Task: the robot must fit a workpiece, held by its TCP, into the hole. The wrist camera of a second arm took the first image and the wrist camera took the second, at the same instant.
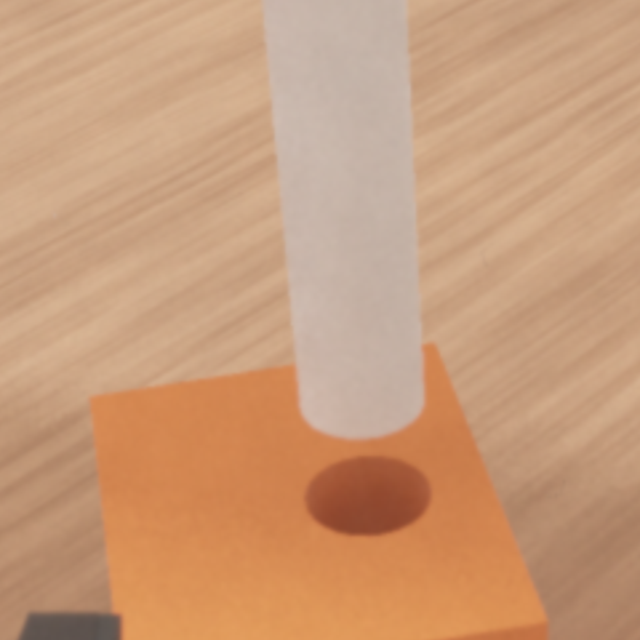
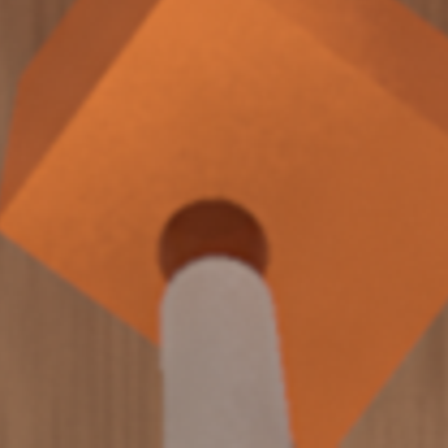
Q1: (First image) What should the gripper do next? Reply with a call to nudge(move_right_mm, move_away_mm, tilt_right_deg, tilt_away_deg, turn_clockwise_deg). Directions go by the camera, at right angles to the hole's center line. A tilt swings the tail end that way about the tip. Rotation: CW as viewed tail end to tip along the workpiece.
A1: nudge(-0.1, -0.1, 0, 0, 0)
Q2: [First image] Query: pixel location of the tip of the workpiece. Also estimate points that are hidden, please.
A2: (361, 401)
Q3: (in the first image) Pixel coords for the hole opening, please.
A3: (367, 495)
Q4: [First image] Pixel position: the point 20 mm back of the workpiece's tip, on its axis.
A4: (349, 226)
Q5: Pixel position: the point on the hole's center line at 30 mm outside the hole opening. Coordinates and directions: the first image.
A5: (350, 245)
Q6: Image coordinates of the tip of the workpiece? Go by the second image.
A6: (217, 313)
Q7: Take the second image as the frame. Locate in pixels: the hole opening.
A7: (213, 253)
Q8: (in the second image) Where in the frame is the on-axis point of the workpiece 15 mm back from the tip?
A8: (224, 401)
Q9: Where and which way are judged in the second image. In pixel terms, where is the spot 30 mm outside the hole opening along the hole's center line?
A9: (224, 419)
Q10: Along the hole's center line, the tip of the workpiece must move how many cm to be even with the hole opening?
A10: 1.19 cm
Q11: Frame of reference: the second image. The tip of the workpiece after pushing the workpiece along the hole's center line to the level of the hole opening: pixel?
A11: (213, 253)
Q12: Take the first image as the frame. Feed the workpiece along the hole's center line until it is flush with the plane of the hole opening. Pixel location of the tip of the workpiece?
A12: (368, 494)
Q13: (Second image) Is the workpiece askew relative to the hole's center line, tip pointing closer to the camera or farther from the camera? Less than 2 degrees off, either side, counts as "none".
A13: none
